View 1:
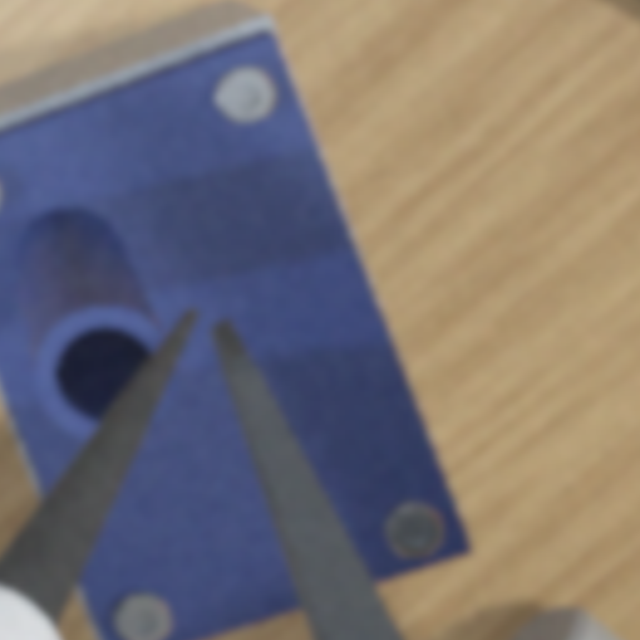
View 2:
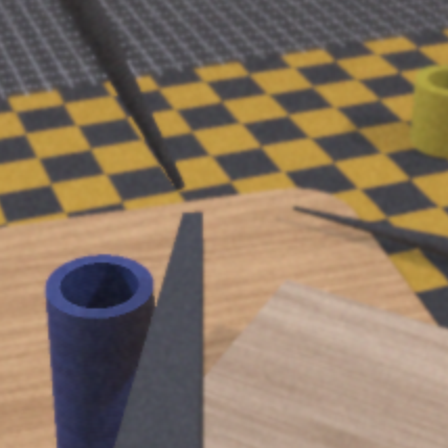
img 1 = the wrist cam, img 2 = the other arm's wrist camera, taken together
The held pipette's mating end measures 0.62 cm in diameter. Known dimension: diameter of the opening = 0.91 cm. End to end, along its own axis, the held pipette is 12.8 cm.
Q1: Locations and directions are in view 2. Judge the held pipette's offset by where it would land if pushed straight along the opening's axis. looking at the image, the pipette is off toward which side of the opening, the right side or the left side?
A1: the right side
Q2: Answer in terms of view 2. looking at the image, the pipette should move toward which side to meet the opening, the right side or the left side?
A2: the left side
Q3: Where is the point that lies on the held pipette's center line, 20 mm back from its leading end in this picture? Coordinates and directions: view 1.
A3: (128, 421)
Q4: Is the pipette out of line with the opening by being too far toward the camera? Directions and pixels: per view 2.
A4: No
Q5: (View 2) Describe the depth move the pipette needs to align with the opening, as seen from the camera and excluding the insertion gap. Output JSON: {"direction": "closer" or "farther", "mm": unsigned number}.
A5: {"direction": "closer", "mm": 3.6}
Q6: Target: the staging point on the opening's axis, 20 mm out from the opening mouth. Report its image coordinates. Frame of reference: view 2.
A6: (92, 132)
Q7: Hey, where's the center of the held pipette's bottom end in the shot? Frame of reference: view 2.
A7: (180, 187)
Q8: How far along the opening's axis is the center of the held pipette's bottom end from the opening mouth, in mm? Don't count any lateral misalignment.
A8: 10.7 mm
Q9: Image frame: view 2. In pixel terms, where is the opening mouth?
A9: (99, 285)
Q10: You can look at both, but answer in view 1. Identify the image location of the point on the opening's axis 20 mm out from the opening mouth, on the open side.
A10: (124, 434)
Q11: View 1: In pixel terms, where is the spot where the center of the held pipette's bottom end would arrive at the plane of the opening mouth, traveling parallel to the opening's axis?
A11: (178, 288)
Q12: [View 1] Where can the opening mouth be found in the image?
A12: (105, 374)
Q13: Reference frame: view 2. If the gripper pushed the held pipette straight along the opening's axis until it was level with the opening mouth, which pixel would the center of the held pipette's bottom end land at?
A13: (181, 264)
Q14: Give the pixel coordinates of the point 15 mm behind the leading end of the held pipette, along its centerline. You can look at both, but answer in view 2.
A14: (123, 81)
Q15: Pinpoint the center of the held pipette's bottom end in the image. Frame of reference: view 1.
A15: (192, 313)
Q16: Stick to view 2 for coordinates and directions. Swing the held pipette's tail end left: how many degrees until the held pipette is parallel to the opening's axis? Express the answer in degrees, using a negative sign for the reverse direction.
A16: -24
